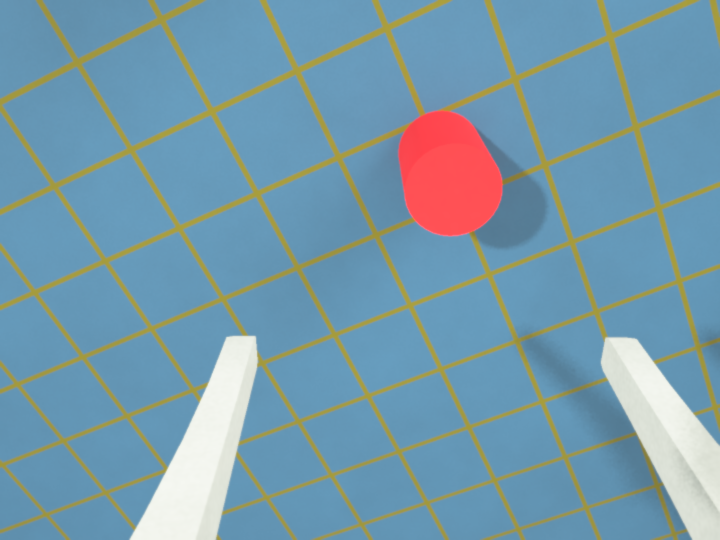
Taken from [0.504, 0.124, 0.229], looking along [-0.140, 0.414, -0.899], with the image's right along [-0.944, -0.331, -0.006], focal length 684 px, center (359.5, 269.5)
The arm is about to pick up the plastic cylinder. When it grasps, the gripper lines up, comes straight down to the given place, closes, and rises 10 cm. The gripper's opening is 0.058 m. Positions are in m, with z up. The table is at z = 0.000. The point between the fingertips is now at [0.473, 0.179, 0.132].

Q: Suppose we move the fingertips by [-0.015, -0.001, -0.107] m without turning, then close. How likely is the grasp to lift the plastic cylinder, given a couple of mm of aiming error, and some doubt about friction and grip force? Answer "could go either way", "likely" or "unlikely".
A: likely

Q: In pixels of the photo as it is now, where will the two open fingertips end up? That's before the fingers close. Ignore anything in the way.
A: [351, 174] and [538, 174]
